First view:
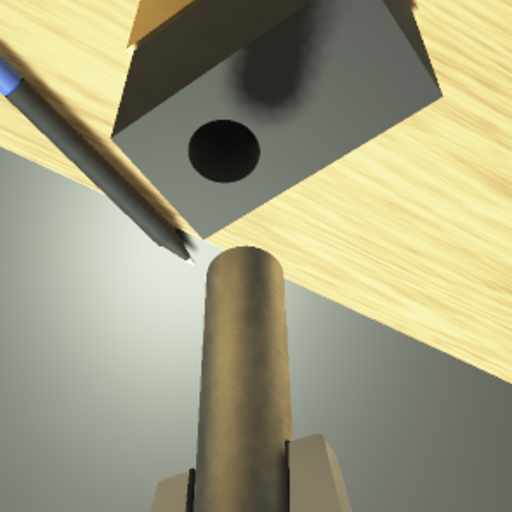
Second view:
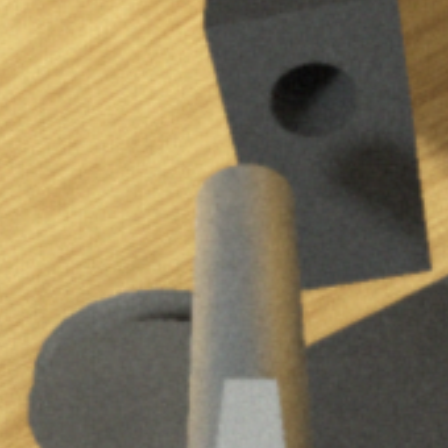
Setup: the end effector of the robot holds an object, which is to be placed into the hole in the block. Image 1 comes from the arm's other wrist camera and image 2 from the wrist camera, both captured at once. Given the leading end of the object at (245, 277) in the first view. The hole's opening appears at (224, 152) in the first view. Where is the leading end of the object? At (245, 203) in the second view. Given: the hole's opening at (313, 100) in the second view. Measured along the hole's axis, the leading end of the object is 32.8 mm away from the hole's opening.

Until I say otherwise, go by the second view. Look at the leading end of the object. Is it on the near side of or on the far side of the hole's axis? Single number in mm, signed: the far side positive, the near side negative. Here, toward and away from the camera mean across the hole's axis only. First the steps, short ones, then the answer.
The second view: tip at (245, 203), hole at (313, 100)
The first view: tip at (245, 277), hole at (224, 152)
Let g be the gap along the axis, d the offset away from the second view's camera, and s the offset to the right in the second view
s ≈ -13.6 mm
In the second view it looks 16.2 mm out along the axis: 0.55 g + 0.84 d + 0.05 s = 16.2
In the first view it looks 26.9 mm out along the axis: 0.5 g - 0.47 d - 0.73 s = 26.9
Solving: g = 32.7 mm, d = -1.3 mm
So: -1.3

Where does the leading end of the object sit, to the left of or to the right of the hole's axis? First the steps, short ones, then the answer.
Tip at (245, 203), hole at (313, 100)
Gap along the axis ≈ 32.8 mm
Pushed straight in, it lands at (243, 99)
Its miss has a component of 70.1 px left
Scale that way ≈ 5.14 px/mm
Offset = 70.1 / 5.14 = 13.6 mm
So: left

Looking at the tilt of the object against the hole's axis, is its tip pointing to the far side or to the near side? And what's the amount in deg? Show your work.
Tip at (245, 203)
30 mm back along its center line: (247, 327)
If it were straight, that would be at (247, 325)
The difference has a component of 1.8 px to the far side
At about 4.74 px/mm, that's 1.8 / 4.74 = 0.4 mm
Its back end leans asin(0.4 / 30) = 1° that way, so its tip points to the near side
So: near side, 1 degree
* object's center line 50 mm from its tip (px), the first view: (245, 450)
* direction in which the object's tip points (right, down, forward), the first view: [0.00, -0.62, 0.78]
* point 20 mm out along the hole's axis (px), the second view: (320, 160)
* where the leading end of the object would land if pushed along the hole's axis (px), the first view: (246, 196)
